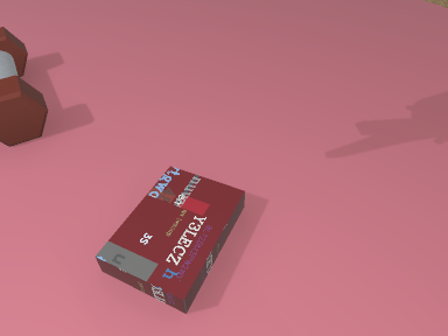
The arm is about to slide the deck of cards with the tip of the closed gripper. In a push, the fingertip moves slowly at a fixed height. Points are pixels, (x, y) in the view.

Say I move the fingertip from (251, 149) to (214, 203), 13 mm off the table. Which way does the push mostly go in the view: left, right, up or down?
down

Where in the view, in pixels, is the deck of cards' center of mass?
(177, 229)

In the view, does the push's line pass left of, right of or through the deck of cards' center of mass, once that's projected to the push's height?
Right of it

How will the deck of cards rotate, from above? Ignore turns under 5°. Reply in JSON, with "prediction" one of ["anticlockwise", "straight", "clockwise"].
{"prediction": "clockwise"}
